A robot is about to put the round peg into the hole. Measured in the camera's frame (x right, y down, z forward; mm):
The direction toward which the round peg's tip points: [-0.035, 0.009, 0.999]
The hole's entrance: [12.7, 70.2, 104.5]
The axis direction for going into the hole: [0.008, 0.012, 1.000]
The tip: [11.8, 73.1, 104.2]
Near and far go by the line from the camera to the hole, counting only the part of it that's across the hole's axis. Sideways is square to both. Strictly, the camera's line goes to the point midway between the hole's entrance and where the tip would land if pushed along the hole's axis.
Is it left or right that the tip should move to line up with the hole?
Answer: right
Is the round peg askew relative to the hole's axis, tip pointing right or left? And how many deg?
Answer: 2 degrees left
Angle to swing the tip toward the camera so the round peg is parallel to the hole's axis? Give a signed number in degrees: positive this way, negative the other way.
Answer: -1
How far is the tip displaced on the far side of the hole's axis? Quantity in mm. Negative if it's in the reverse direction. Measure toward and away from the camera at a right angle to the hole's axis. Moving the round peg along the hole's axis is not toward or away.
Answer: 2.8
